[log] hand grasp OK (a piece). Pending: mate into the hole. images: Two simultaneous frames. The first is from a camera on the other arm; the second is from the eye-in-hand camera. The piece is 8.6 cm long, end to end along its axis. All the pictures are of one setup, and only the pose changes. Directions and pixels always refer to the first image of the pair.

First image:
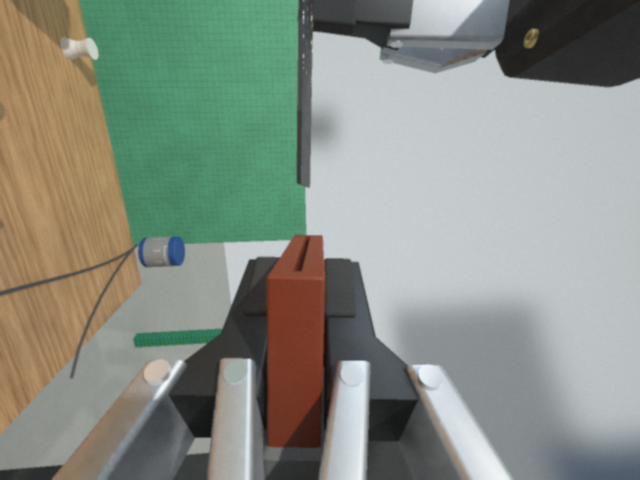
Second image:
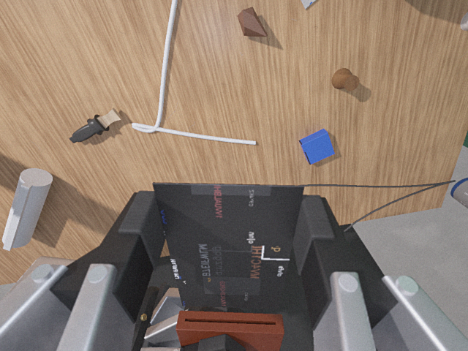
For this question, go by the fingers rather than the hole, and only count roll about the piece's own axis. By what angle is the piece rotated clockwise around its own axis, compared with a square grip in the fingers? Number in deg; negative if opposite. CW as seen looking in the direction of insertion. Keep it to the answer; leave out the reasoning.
0

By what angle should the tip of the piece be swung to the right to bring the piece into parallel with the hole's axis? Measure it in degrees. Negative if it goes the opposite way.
0

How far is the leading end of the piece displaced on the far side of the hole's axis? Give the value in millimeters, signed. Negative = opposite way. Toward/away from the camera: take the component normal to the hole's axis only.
0

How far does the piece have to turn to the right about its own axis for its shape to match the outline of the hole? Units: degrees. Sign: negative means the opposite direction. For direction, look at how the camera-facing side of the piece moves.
0

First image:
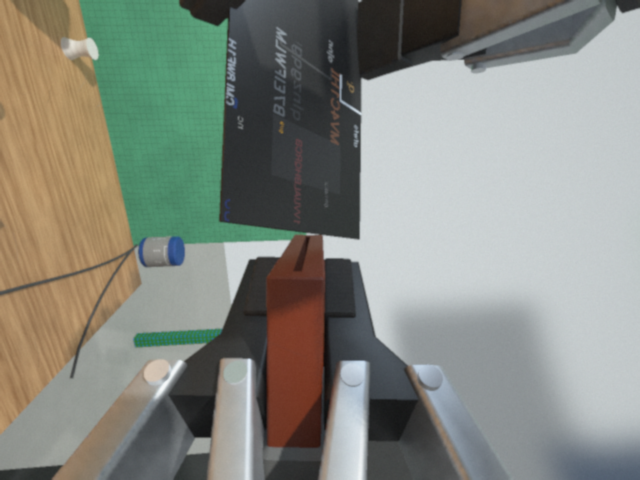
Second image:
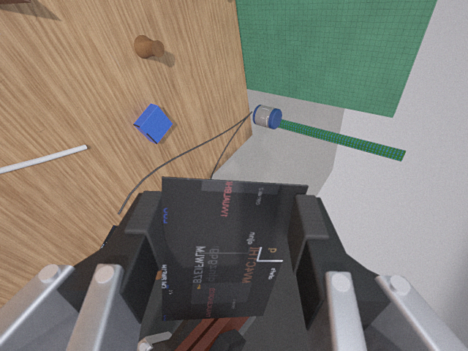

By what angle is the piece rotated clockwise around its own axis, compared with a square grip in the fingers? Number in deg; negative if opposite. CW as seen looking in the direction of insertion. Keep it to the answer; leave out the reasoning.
-10

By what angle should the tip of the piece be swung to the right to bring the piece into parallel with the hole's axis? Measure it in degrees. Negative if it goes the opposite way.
0

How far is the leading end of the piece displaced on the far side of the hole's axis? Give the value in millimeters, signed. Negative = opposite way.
0

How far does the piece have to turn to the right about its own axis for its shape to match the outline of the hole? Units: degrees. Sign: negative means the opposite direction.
+41

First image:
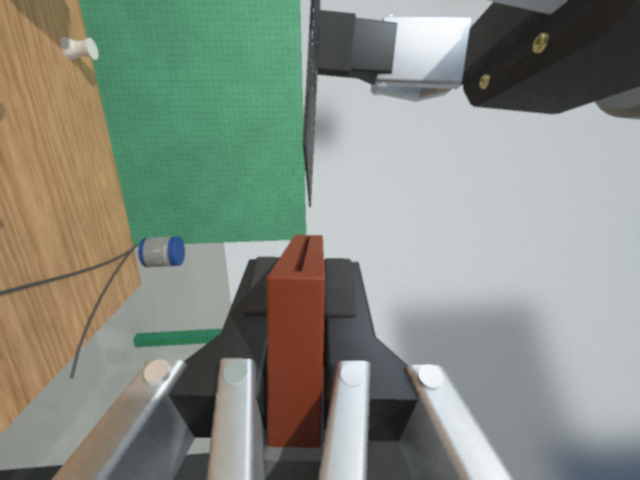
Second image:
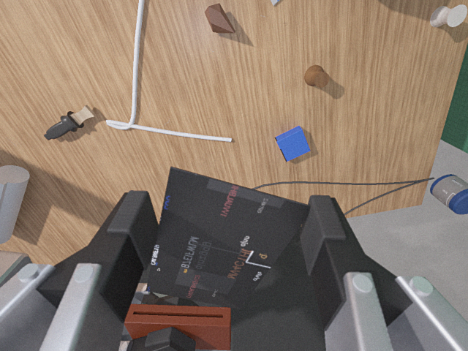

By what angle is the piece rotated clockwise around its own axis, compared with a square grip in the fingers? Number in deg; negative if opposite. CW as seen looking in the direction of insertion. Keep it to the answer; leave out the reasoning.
0

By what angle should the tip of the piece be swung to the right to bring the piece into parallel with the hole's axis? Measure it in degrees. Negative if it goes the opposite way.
+2

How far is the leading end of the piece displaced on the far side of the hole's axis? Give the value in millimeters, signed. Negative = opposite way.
+12

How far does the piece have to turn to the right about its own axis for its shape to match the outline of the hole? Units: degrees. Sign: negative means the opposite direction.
0

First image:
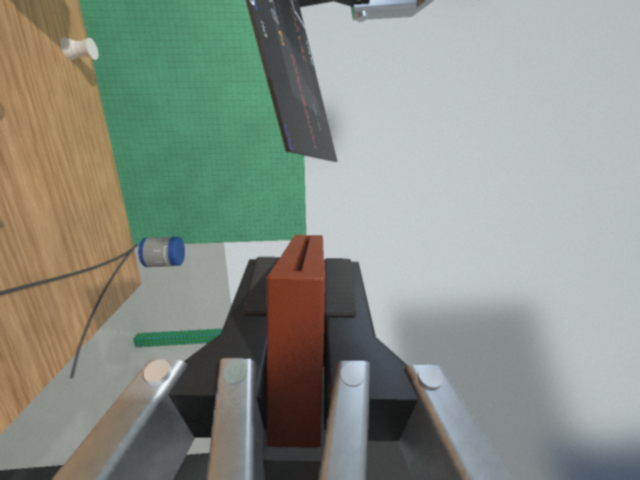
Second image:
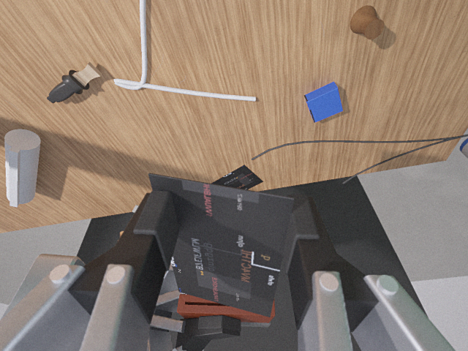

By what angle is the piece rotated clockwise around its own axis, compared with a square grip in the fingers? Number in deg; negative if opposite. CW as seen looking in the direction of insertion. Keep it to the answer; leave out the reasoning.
+13

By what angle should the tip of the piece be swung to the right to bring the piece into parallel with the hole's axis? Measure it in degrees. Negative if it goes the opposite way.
-16

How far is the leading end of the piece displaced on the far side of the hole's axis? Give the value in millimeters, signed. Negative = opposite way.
-1

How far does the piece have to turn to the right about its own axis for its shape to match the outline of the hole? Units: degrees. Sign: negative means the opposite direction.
+13

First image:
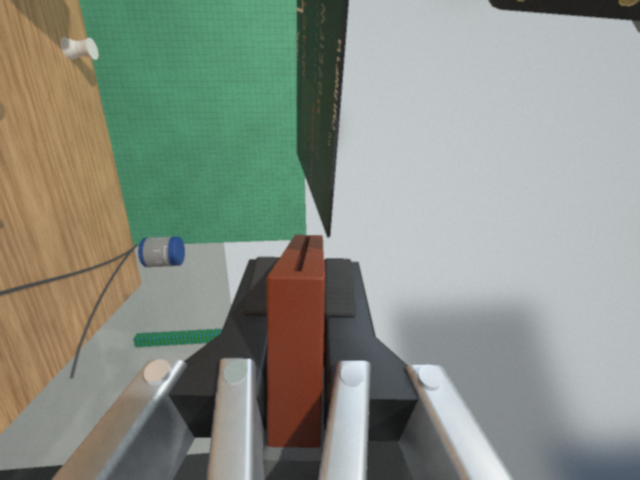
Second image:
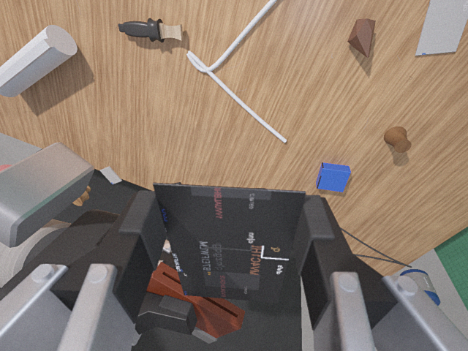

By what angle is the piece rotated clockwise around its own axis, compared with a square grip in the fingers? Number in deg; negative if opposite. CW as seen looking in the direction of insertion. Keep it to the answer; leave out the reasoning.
+3

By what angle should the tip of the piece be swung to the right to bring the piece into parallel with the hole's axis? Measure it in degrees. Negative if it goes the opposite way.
0

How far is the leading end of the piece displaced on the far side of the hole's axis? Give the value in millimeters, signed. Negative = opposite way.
+12

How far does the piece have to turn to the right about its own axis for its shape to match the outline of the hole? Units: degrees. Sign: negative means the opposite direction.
-13

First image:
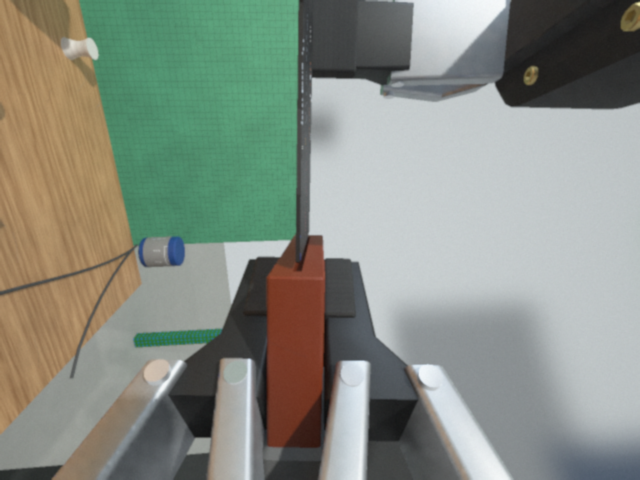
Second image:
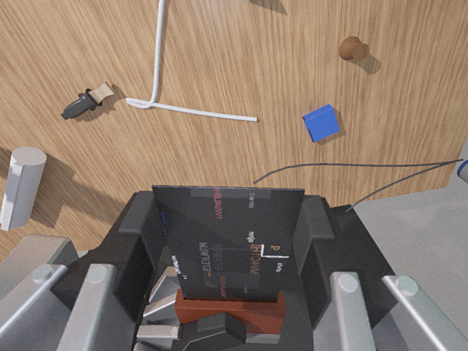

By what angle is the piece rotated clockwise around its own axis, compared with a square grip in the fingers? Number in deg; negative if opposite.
0

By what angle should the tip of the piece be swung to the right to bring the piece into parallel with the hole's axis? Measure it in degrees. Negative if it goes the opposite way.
0

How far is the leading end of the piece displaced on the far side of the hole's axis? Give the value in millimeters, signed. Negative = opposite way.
0

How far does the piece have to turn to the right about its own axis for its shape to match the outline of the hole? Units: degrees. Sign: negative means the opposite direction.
0
